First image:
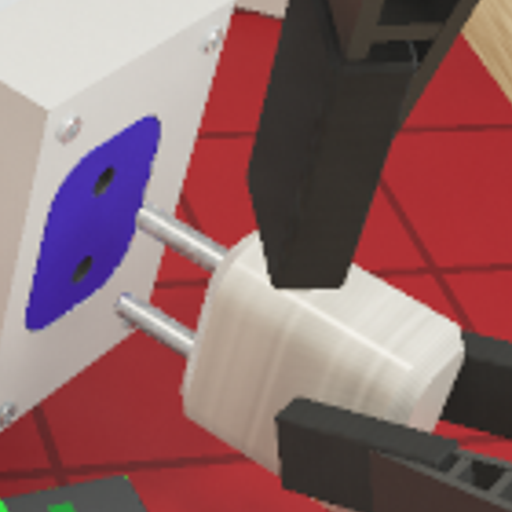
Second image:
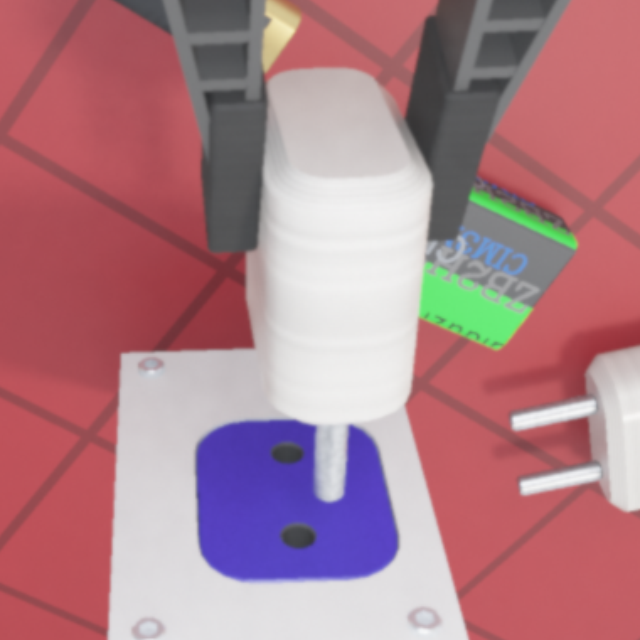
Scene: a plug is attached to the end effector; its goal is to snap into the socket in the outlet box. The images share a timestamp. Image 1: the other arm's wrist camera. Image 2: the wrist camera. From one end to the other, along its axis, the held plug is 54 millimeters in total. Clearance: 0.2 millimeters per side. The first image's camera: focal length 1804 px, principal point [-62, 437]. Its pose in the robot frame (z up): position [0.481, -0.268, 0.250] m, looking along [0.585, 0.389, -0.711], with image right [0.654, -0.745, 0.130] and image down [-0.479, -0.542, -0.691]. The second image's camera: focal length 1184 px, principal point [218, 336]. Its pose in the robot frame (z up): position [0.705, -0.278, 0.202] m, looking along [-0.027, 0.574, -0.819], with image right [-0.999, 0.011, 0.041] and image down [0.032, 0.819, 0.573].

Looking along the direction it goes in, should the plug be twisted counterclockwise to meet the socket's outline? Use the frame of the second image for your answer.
No.

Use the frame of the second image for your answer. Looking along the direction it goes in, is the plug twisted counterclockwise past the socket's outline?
Yes.

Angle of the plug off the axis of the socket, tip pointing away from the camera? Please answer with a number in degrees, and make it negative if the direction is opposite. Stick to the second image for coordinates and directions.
1

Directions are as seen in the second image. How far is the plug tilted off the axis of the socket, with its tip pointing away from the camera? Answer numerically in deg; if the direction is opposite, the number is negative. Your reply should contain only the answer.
1

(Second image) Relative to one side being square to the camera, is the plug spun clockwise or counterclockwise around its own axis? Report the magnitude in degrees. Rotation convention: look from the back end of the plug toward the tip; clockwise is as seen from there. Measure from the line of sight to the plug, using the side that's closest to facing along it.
Counterclockwise, 10°

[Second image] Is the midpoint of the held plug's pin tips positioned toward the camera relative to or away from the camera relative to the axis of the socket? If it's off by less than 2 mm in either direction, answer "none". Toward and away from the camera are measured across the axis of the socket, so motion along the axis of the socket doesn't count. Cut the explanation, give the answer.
none

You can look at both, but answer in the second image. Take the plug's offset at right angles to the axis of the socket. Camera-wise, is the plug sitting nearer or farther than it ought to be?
nearer
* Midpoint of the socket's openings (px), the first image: [92, 226]
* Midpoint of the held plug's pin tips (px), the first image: [130, 258]
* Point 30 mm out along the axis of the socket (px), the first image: [239, 320]
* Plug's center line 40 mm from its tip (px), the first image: [337, 386]
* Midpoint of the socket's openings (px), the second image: [292, 492]
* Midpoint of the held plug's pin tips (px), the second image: [318, 449]
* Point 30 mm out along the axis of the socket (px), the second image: [297, 335]
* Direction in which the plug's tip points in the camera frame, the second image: [0.01, 0.81, 0.59]
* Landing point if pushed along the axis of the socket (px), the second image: [316, 499]
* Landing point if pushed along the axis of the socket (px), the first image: [81, 227]

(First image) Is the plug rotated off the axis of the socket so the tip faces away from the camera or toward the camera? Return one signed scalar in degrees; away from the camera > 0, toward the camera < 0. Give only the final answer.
1
